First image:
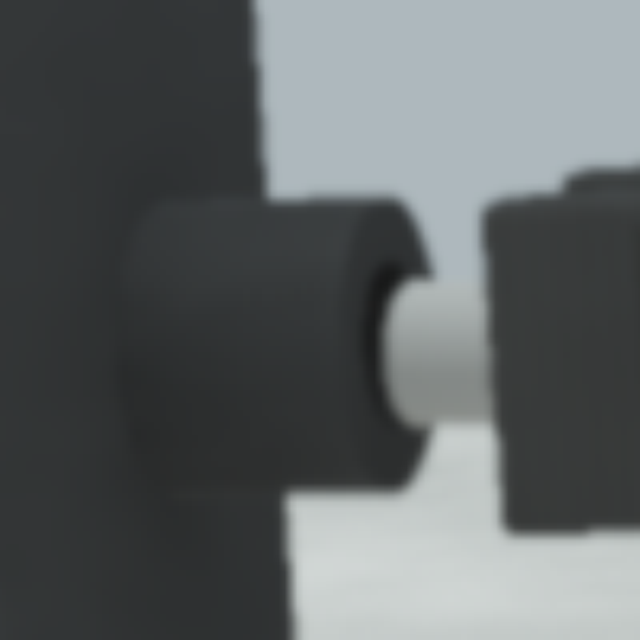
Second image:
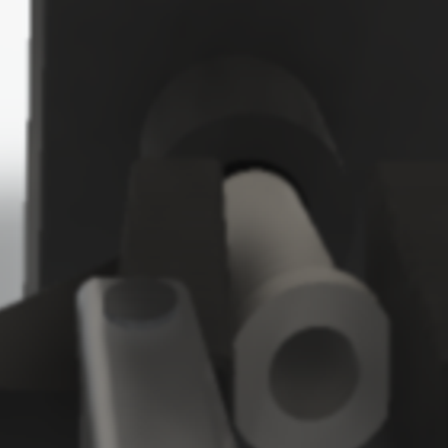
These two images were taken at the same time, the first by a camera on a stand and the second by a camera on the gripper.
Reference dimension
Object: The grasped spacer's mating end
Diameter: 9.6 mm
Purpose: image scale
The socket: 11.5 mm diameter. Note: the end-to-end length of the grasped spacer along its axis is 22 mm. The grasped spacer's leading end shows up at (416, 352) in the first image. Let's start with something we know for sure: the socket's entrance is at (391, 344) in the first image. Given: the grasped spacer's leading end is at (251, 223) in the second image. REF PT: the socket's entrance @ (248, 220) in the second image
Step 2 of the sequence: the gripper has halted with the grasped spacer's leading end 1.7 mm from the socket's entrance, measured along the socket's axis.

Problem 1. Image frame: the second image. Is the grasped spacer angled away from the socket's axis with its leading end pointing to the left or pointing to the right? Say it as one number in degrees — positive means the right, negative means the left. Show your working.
Leading end at (251, 223)
20 mm back along its center line: (308, 357)
If it were straight, that would be at (281, 363)
The difference has a component of 27.5 px to the right
At about 13.83 px/mm, that's 27.5 / 13.83 = 2.0 mm
Its back end leans asin(2.0 / 20) = 6° that way, so its leading end points to the left
So: -6
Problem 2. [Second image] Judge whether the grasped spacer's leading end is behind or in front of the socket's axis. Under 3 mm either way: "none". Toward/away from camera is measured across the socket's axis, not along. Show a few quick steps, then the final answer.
The second image: leading end at (251, 223), socket at (248, 220)
The first image: leading end at (416, 352), socket at (391, 344)
Let g be the gap along the axis, d the offset away from the second image's camera, and s the offset to the right in the second image
s ≈ 0.2 mm
In the second image it looks 0.3 mm out along the axis: 0.46 g + 0.89 d = 0.3
In the first image it looks 1.6 mm out along the axis: 0.94 g - 0.11 d - 0.32 s = 1.6
Solving: g = 1.7 mm, d = -0.5 mm
So: none
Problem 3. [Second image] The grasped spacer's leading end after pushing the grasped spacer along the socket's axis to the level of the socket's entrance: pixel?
(249, 214)
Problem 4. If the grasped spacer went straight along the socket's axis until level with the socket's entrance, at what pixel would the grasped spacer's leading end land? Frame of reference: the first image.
(392, 353)
